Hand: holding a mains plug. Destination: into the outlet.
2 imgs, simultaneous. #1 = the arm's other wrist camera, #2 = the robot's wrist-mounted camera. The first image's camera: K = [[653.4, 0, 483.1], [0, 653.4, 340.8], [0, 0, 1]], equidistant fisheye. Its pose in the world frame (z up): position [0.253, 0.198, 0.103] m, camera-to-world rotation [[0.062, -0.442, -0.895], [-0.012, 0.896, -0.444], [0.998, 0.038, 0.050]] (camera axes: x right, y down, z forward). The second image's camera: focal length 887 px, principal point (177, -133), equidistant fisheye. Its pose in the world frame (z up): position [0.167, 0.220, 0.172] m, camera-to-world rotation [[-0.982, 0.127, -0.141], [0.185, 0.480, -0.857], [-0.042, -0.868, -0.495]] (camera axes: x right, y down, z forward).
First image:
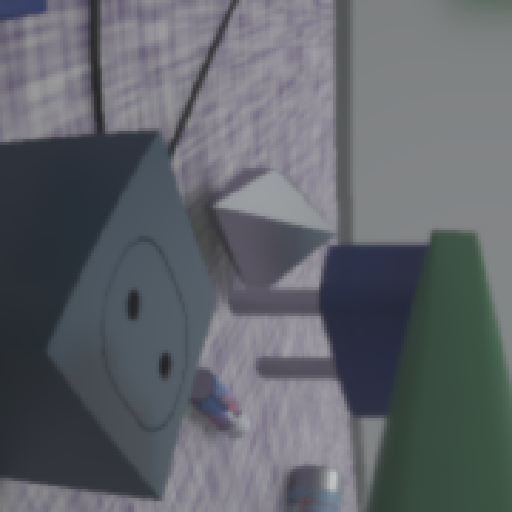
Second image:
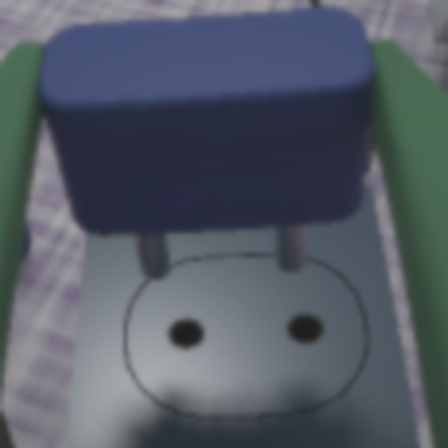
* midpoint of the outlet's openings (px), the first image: (150, 337)
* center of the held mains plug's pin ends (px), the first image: (246, 336)
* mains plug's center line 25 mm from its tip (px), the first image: (382, 338)
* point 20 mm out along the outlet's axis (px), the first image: (245, 341)
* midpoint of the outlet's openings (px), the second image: (246, 331)
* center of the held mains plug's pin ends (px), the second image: (223, 267)
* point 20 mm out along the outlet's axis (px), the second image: (248, 262)
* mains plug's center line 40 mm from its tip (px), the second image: (204, 59)
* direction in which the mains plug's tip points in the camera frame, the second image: [0.09, 0.87, 0.49]
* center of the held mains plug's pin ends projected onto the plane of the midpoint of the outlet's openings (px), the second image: (224, 341)
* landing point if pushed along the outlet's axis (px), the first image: (141, 332)
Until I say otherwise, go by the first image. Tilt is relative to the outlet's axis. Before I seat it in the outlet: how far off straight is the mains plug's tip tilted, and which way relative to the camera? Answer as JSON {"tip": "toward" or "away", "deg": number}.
{"tip": "away", "deg": 2}
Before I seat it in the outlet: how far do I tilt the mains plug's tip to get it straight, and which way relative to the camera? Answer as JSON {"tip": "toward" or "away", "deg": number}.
{"tip": "toward", "deg": 2}
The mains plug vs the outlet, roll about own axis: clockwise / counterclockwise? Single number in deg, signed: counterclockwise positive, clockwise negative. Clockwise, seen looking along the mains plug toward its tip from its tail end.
0
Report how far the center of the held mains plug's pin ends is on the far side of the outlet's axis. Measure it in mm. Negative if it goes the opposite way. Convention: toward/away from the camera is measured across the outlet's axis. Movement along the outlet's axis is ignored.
-3.8
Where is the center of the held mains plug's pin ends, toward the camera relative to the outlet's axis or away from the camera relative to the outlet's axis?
toward
